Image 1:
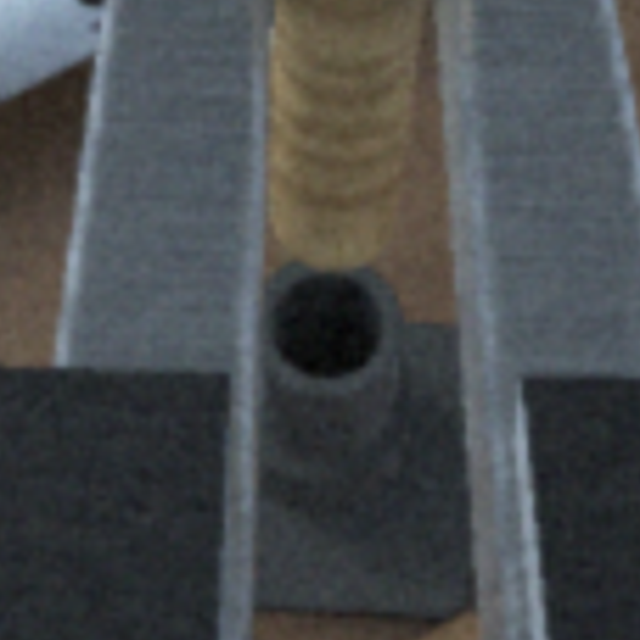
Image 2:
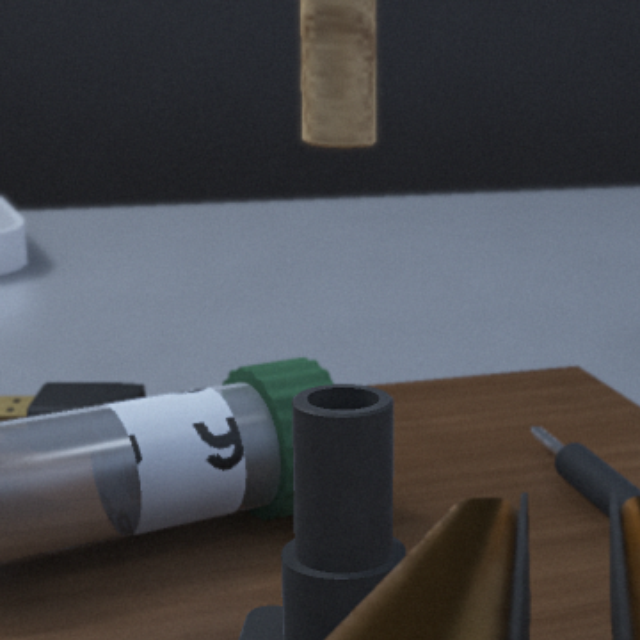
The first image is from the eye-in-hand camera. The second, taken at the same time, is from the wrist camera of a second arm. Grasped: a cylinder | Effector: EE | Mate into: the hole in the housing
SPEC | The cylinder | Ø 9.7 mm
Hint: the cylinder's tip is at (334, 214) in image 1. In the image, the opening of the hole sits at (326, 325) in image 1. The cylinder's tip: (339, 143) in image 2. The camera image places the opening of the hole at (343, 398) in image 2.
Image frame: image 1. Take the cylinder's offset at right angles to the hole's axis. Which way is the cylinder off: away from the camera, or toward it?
toward
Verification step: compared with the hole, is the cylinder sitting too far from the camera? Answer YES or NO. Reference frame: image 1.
NO
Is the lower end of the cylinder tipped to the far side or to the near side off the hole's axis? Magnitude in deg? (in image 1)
near side, 1 deg
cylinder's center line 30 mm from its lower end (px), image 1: (344, 67)
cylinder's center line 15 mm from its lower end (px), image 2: (338, 26)
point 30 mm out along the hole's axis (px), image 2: (341, 188)
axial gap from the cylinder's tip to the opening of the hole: 36.3 mm
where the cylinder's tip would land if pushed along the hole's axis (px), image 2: (341, 402)
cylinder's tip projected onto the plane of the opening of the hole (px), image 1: (325, 343)
